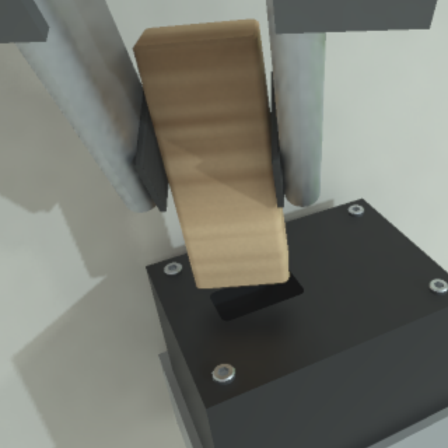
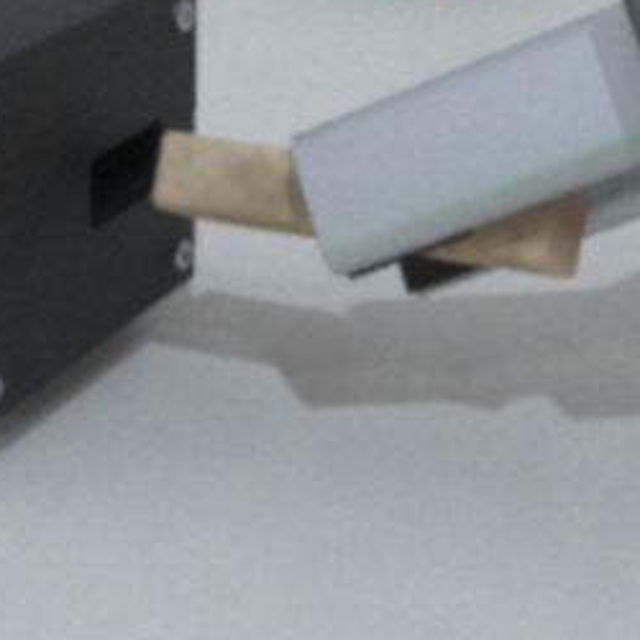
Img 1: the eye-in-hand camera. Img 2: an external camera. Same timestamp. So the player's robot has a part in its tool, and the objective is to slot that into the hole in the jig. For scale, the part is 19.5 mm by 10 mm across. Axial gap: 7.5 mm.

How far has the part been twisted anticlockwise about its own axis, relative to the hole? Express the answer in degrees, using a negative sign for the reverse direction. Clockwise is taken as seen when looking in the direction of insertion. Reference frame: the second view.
-25.4

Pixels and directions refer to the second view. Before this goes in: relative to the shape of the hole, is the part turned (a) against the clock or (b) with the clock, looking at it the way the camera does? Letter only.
b

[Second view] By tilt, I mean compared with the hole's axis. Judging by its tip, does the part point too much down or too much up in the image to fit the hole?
down

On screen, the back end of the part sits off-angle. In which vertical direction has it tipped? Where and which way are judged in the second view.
Up

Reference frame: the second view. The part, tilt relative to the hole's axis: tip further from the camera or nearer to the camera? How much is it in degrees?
nearer, 2.6 degrees

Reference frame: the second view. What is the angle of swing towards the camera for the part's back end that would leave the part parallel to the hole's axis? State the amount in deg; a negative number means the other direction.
+2.6

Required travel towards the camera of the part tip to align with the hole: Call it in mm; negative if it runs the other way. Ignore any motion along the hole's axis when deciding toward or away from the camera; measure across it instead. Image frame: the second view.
+2.2

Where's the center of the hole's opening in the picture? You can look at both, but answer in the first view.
(257, 293)

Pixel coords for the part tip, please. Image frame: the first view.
(243, 271)

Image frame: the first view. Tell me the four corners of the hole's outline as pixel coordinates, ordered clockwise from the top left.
(207, 294), (287, 266), (306, 292), (223, 323)

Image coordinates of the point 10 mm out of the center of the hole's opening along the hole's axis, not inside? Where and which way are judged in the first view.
(253, 258)

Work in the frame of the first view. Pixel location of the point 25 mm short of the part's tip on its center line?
(224, 172)

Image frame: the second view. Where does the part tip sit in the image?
(184, 177)

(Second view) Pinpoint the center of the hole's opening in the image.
(127, 174)

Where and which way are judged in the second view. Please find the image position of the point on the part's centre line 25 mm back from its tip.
(362, 203)

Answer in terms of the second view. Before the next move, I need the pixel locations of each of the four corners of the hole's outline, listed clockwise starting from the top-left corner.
(89, 159), (162, 117), (162, 187), (90, 233)

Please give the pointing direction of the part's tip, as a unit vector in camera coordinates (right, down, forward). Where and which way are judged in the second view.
[-0.87, -0.16, 0.46]

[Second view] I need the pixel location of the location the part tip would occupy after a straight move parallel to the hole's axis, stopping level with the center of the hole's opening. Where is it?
(135, 168)

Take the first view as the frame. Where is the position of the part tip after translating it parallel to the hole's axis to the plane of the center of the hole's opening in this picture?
(247, 297)

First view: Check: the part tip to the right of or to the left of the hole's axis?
left

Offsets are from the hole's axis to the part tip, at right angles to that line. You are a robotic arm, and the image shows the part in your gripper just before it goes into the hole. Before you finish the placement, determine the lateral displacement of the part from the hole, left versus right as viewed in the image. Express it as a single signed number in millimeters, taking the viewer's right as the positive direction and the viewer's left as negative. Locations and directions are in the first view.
-2.3 mm

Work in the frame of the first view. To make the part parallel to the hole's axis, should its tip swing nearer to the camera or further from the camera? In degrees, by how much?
nearer, 1.5 degrees

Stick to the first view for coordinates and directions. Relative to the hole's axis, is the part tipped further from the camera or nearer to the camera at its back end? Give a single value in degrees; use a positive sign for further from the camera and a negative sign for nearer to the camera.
-1.5
